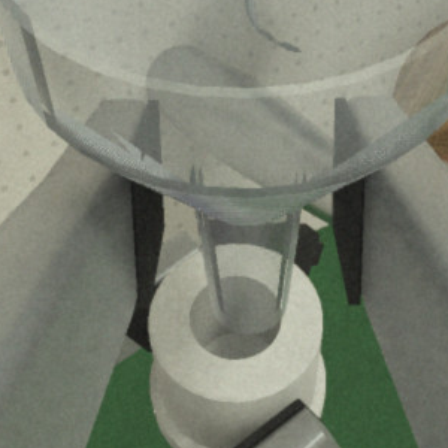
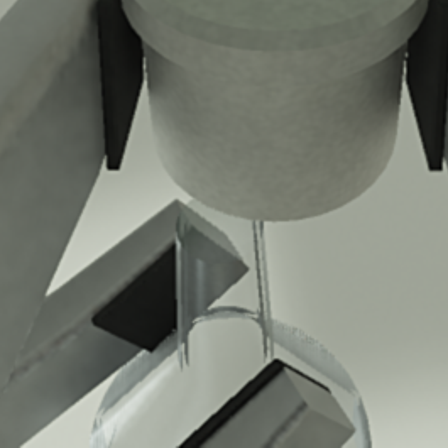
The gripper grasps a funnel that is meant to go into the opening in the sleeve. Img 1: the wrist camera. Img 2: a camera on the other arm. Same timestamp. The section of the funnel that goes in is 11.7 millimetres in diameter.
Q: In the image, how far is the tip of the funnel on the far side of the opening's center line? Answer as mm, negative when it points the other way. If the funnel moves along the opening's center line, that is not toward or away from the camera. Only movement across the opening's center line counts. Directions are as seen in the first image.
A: -6
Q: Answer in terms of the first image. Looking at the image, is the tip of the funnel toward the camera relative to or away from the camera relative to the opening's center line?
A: Toward
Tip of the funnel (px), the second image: (219, 225)
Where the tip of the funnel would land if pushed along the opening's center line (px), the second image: (215, 132)
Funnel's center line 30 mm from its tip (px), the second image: (227, 373)
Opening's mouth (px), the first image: (235, 316)
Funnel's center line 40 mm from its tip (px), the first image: (246, 69)
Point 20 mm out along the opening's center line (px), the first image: (232, 235)
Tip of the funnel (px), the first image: (249, 298)
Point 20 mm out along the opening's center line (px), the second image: (274, 245)
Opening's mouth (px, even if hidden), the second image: (274, 123)
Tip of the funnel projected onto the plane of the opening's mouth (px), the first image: (250, 354)
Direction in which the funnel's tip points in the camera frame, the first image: [0.00, 0.67, 0.74]
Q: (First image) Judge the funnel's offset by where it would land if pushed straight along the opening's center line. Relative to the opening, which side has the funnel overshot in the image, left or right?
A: Right
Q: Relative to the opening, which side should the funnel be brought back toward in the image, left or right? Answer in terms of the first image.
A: Left
